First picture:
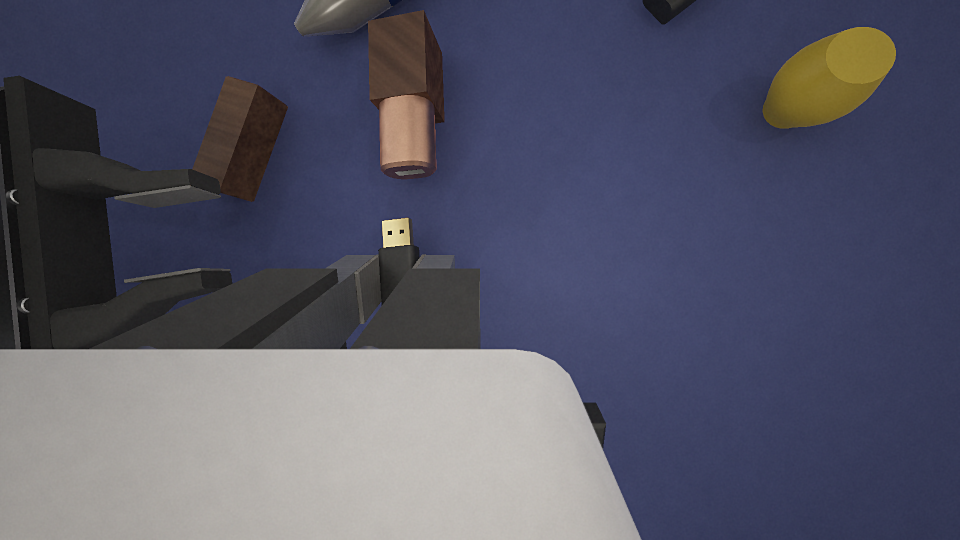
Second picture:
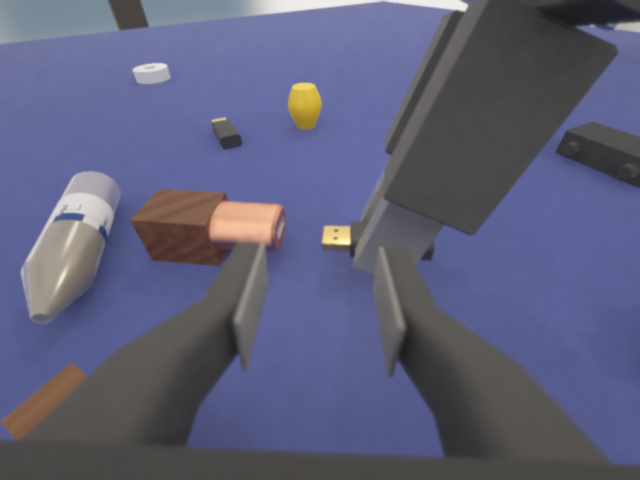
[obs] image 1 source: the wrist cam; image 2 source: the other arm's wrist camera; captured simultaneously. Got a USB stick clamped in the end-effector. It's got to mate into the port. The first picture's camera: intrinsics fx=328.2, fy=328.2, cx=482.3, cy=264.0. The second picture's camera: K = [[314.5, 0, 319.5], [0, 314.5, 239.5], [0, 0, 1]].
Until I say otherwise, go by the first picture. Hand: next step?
Tilt the USB stick's back end 2 degrees left, pivoting on its tip. Shift the USB stick 6 mm right and 2 mm closer to the camera. Then push it straight in.
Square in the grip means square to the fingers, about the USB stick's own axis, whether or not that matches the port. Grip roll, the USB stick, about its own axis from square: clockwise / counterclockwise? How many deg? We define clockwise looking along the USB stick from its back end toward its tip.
counterclockwise, 9 degrees
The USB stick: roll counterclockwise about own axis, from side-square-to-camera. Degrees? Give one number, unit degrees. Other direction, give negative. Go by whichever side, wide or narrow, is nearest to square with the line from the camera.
22
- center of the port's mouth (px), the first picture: (410, 172)
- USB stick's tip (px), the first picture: (396, 219)
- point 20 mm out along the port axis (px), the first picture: (411, 218)
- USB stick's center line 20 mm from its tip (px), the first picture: (400, 266)
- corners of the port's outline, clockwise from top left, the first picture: (394, 172), (421, 169), (425, 172), (399, 175)
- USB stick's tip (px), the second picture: (323, 237)
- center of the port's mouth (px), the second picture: (281, 227)
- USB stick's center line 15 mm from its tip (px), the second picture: (357, 239)
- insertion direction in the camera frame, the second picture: [-0.99, -0.07, 0.12]
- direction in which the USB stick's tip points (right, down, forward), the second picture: [-1.00, -0.04, 0.09]
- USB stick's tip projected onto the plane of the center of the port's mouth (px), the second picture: (277, 234)
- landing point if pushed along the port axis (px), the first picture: (395, 173)
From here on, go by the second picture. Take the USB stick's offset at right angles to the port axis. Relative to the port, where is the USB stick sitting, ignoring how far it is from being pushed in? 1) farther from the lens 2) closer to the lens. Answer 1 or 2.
2
